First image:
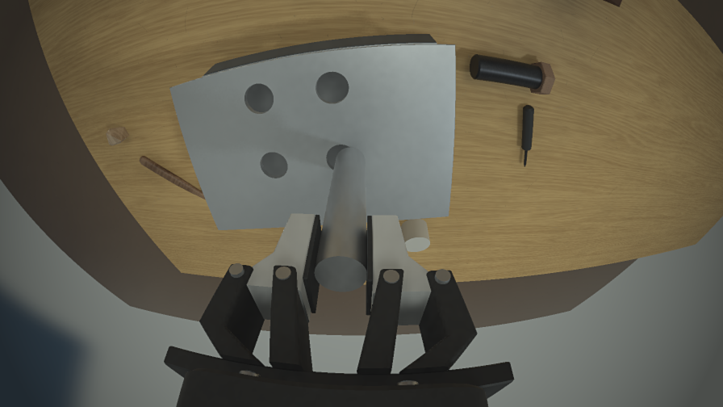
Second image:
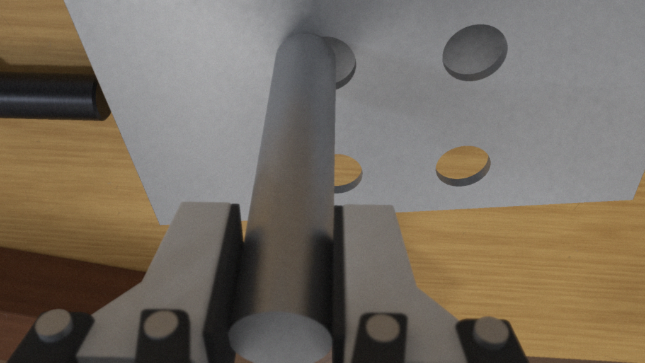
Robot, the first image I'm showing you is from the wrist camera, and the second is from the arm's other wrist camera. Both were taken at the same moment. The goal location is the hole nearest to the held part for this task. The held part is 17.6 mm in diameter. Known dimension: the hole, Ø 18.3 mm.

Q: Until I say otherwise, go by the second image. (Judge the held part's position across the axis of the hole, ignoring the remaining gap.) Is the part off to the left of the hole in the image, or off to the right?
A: It's off to the left.

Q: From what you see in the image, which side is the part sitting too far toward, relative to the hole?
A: The left

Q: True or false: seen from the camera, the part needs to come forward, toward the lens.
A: False

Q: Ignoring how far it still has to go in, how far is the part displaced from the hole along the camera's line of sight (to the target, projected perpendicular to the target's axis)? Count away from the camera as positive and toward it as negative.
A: -1.0 mm

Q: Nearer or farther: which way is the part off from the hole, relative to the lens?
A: Nearer
